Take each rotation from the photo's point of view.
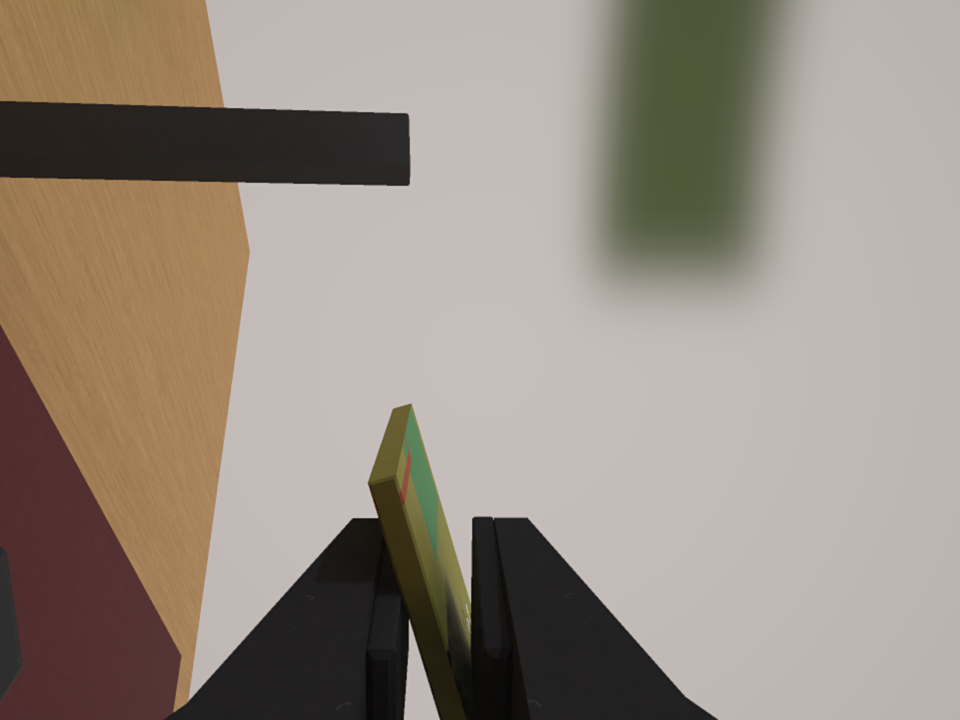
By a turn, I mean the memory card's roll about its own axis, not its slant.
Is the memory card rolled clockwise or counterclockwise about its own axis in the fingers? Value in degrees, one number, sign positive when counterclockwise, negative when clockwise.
16
